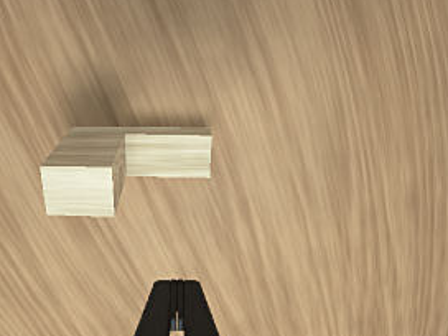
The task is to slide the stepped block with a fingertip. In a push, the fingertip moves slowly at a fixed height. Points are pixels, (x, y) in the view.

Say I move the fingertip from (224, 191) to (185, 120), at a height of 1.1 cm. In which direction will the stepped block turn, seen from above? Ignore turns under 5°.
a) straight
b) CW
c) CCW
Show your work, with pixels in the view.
In the view, it goes mostly up.
The center of mass is at (112, 162). Projected to the push's height, it's at (116, 152).
The push's line passes right of the center of mass.
Pushing up, right of the center of mass, turns it counterclockwise.
Answer: c
